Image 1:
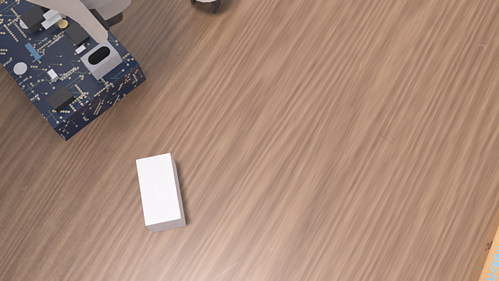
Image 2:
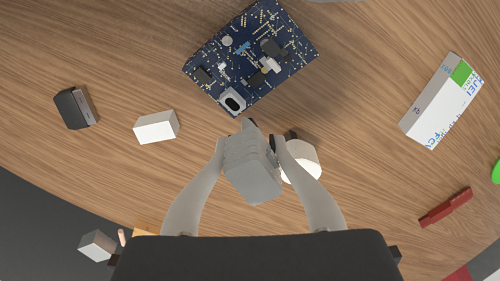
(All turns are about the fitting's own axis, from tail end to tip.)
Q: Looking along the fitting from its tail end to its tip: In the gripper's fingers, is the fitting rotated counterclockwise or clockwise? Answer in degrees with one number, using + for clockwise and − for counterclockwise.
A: -28.0
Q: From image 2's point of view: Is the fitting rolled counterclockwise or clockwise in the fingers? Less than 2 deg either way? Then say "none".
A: counterclockwise
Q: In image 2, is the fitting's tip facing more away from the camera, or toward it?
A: away
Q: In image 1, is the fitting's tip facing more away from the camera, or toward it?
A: away
